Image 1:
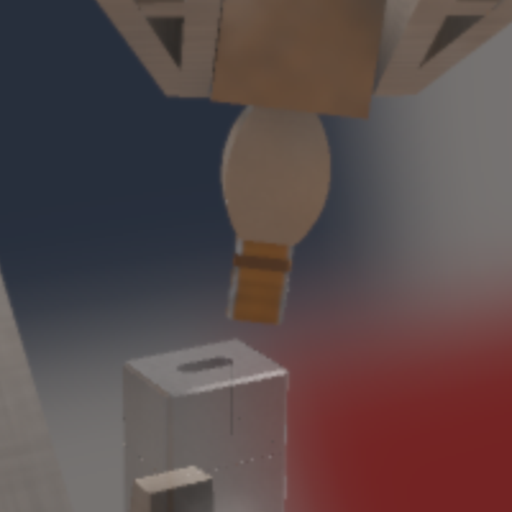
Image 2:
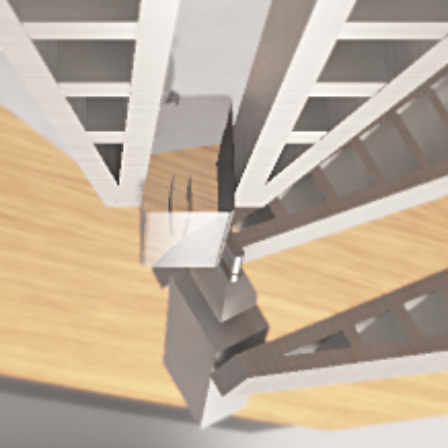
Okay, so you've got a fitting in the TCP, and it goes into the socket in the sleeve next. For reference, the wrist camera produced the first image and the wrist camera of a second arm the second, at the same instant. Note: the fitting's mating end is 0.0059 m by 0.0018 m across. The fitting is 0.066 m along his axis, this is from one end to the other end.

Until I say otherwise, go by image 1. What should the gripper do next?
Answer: Swing the fitting's tail end 7° left and 4° towards the camera, pivoting on its leading end. Twist it 27° counterclockwise, as seen from its tail end. Move the fitting 5 mm left and 6 mm away from the camera. Then push it straight in.

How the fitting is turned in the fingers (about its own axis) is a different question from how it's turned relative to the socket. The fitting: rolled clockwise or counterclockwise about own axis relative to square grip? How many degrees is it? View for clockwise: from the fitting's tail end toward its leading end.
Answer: 0°

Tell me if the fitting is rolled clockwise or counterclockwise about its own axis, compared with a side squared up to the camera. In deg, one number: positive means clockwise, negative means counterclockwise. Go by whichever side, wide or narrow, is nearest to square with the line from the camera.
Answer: -6
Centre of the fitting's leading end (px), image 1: [254, 319]
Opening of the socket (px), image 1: [204, 365]
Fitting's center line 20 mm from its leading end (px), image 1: [281, 128]
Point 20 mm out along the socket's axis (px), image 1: [205, 186]
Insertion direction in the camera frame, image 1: [0.00, 0.95, 0.32]
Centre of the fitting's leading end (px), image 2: [231, 240]
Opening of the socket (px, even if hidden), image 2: [178, 216]
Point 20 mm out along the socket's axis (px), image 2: [172, 256]
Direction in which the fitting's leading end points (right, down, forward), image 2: [-0.04, -0.36, -0.93]
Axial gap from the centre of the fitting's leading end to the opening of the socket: 8 mm
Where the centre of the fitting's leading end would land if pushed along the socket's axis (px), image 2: [236, 224]
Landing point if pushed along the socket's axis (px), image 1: [253, 387]

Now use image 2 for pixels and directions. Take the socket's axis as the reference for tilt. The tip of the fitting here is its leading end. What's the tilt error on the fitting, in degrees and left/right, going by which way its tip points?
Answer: 2° left

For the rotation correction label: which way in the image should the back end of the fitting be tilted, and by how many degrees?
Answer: Left, 2°
